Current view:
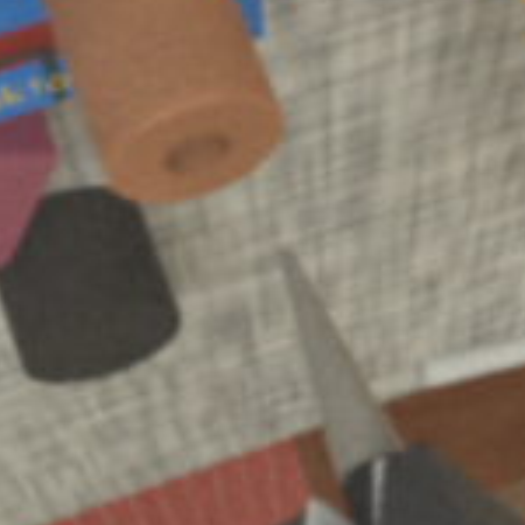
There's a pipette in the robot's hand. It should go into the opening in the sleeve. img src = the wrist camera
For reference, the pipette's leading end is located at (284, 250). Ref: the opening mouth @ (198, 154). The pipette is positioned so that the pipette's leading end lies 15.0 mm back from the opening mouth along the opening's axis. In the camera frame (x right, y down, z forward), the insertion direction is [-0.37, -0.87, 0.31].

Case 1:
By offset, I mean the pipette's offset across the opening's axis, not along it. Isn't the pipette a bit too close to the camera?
Yes
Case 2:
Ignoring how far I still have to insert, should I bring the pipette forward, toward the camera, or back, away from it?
I should bring it back.
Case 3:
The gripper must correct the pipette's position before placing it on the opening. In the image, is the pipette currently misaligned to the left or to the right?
To the right
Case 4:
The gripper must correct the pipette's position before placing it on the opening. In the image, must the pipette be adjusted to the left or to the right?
To the left
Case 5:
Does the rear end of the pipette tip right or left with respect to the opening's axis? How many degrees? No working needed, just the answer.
0 deg
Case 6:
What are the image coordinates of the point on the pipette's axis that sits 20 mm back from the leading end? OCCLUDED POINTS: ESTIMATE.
(360, 437)
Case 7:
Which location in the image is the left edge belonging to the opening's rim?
(164, 167)
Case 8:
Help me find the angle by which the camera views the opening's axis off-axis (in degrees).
61 deg
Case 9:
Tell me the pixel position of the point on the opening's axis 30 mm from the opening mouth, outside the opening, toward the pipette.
(302, 418)
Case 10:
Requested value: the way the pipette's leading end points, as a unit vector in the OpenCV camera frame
[-0.37, -0.87, 0.31]
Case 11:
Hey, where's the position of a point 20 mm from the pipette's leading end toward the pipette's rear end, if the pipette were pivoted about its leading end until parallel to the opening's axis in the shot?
(360, 437)
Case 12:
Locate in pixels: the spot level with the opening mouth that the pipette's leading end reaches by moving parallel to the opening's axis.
(232, 120)
